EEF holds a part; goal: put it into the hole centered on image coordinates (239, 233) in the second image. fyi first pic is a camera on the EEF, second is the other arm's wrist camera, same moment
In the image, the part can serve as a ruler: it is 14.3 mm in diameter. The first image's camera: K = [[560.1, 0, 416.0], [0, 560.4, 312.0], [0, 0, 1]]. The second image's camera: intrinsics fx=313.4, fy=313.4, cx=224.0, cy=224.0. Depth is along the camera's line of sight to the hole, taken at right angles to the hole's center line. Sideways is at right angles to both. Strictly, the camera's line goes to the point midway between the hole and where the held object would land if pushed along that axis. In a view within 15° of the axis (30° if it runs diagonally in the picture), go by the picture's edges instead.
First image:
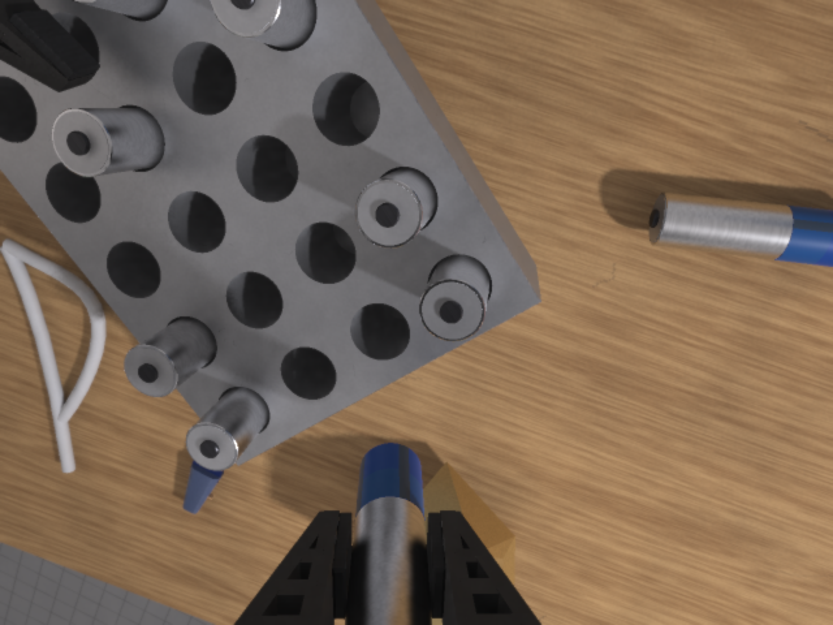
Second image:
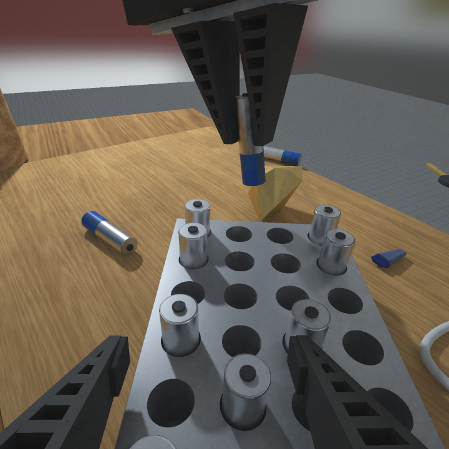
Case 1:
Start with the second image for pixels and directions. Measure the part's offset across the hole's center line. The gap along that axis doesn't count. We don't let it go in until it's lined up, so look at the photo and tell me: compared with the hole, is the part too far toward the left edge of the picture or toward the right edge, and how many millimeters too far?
Toward the right edge, 6.3 mm

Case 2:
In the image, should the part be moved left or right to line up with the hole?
Left

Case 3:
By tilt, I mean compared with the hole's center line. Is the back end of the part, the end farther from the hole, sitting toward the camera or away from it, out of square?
Away from it

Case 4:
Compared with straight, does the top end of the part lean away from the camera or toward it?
away

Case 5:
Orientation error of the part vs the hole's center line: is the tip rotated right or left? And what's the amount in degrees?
right, 10°

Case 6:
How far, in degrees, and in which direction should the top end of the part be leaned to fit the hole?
10° to the right

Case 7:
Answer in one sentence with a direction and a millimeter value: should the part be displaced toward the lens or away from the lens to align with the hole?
It should be displaced 25.6 mm toward the lens.

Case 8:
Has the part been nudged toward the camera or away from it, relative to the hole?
Away from it
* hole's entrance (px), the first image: (380, 332)
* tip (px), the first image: (390, 468)
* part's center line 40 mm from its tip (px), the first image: (388, 611)
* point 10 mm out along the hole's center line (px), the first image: (370, 347)
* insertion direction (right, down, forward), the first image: [0.16, -0.33, 0.93]
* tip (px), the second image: (254, 182)
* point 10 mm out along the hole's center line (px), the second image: (240, 219)
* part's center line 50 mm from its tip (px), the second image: (246, 95)
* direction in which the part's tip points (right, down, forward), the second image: [0.12, 0.88, 0.46]
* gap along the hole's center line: 21.6 mm
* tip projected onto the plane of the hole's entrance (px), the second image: (251, 211)
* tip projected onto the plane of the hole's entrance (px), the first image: (407, 420)
